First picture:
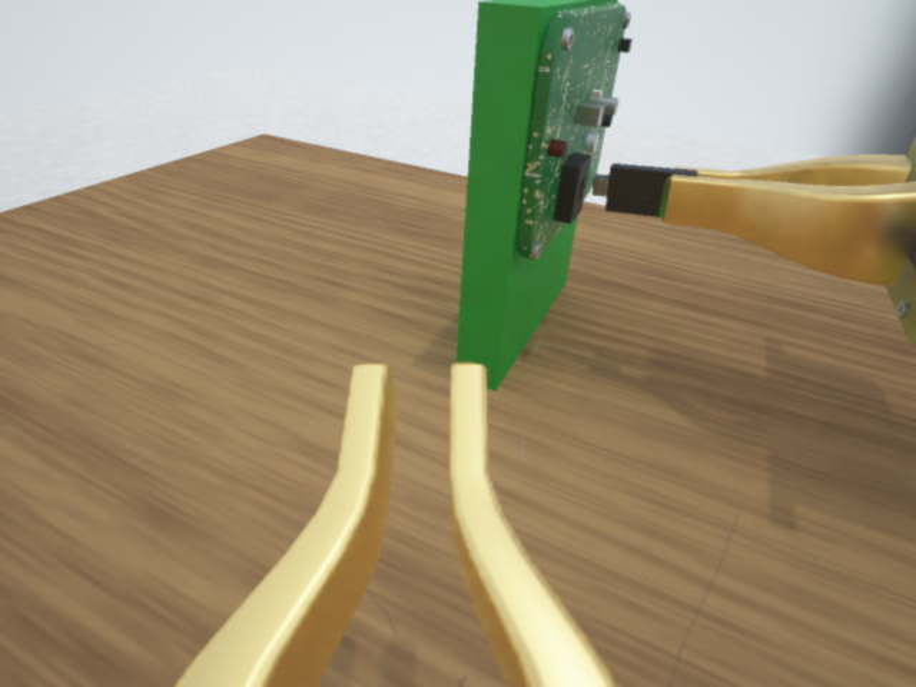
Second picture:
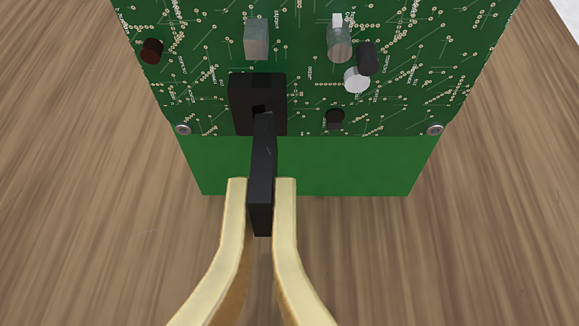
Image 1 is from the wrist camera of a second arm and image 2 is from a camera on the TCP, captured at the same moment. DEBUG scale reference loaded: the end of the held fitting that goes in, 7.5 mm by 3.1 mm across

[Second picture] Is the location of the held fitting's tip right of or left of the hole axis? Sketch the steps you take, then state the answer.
Tip at [268, 120], hole at [259, 114]
Gap along the axis ≈ 3.3 mm
Pushed straight in, it lands at [268, 111]
Its miss has a component of 9.3 px right
Scale that way ≈ 3.53 px/mm
Offset = 9.3 / 3.53 = 2.6 mm
So: Right
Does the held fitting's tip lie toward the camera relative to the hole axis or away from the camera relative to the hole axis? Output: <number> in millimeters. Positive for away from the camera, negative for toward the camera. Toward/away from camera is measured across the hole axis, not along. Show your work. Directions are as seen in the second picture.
The second picture: tip at [268, 120], hole at [259, 114]
The first picture: tip at [593, 185], hole at [581, 189]
Let g be the gap along the axis, d the offset away from the second picture's camera, and s the offset to the right in the second picture
s ≈ 2.6 mm
In the second picture it looks 1.5 mm out along the axis: 0.75 g + 0.66 d - 0.01 s = 1.5
In the first picture it looks -2.0 mm across the axis (down is positive): 0.98 d - 0.2 s = -2.0
Solving: g = 3.4 mm, d = -1.5 mm
So: -1.5
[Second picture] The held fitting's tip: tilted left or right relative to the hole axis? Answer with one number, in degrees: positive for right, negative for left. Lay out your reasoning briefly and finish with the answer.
Tip at [268, 120]
30 mm back along its center line: [262, 214]
If it were straight, that would be at [261, 219]
The difference has a component of 0.2 px right
At about 4.4 px/mm, that's 0.2 / 4.4 = 0.0 mm
Its back end leans asin(0.0 / 30) = 0° that way
So: 0
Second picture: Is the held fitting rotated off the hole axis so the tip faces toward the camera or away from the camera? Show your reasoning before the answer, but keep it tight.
Tip at [268, 120]
30 mm back along its center line: [262, 214]
If it were straight, that would be at [261, 219]
The difference has a component of 4.9 px toward the camera
At about 1.88 px/mm, that's 4.9 / 1.88 = 2.6 mm
Its back end leans asin(2.6 / 30) = 5° that way, so its tip points away from the camera
So: Away
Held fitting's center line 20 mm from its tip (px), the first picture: [654, 191]
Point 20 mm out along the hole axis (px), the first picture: [640, 201]
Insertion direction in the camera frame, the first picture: [-0.91, -0.28, 0.32]
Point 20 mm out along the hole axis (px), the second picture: [254, 173]
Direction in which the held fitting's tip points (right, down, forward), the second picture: [0.01, -0.78, 0.62]
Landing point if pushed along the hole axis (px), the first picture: [583, 183]
